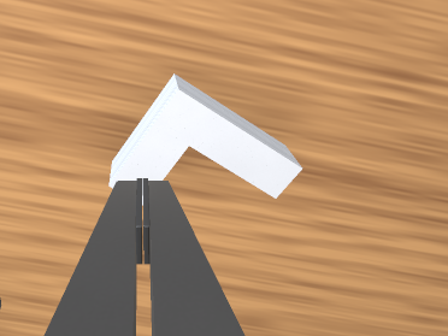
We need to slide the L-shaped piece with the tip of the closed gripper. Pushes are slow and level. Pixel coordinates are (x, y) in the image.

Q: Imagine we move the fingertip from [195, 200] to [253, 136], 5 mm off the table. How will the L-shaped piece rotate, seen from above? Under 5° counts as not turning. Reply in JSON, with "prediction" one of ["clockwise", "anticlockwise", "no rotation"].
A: {"prediction": "anticlockwise"}
